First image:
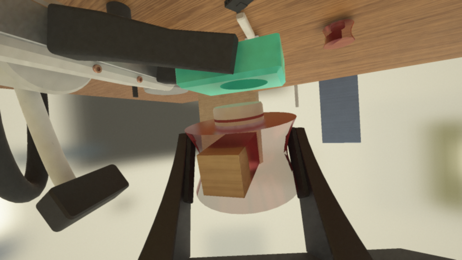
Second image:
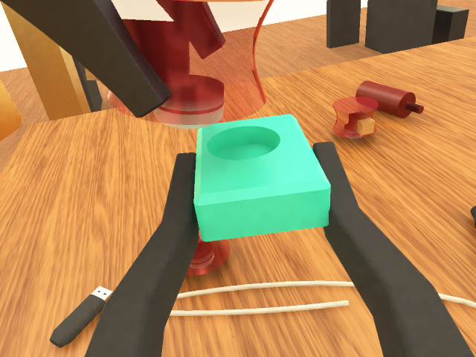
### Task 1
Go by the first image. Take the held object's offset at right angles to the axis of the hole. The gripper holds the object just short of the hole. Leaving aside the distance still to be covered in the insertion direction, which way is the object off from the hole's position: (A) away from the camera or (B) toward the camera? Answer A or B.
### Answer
B

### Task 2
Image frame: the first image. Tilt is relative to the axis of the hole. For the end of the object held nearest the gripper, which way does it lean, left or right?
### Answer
right

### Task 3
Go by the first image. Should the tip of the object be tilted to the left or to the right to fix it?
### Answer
The tip should be tilted to the right.

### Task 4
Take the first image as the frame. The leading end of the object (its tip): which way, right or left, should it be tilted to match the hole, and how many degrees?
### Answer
Right, 3°

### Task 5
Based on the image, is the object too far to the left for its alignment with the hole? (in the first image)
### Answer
Yes

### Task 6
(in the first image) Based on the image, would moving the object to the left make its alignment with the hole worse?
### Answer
Yes

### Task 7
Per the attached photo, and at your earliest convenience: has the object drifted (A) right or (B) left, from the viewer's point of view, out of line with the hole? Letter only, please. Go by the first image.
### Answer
B

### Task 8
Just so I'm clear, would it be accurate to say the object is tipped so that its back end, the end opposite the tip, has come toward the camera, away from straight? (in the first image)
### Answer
No

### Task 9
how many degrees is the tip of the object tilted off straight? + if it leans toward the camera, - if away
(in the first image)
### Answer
+9°

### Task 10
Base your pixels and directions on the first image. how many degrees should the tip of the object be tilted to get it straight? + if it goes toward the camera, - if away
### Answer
-9°
